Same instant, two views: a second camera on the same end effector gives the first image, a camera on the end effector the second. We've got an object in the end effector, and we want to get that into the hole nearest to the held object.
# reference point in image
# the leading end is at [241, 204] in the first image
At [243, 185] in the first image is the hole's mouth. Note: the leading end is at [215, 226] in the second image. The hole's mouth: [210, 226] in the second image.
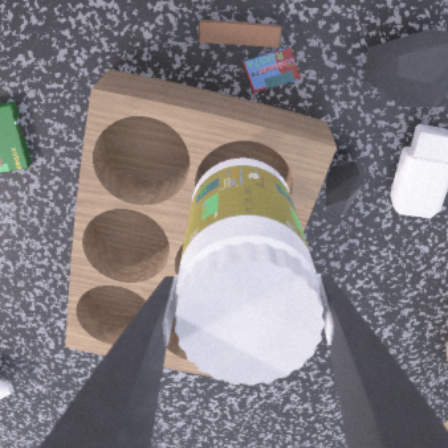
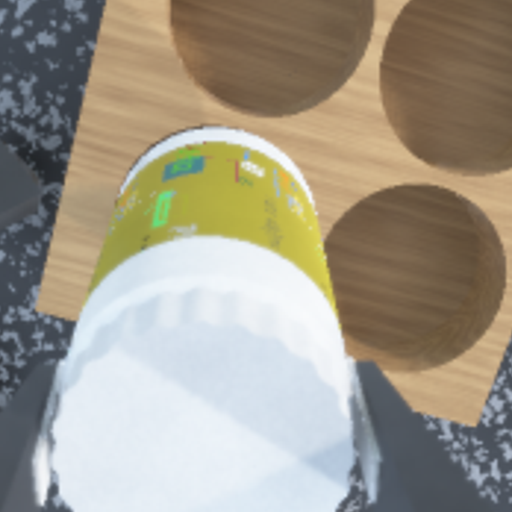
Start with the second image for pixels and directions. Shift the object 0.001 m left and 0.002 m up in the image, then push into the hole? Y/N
No. That move goes the wrong way. Swing the object's back end 9° up in the image, pivoting on its leading end. Shift the object 0.001 m left and 0.002 m down in the image. Then guide it straight in.
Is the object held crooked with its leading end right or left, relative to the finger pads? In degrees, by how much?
2° right
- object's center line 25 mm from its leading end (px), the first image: [243, 224]
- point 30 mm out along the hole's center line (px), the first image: [243, 216]
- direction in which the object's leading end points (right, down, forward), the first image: [-0.03, -0.50, 0.86]
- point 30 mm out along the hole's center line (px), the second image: [211, 249]
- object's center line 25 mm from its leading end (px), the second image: [213, 264]
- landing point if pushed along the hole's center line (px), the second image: [214, 216]
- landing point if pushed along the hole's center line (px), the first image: [241, 190]
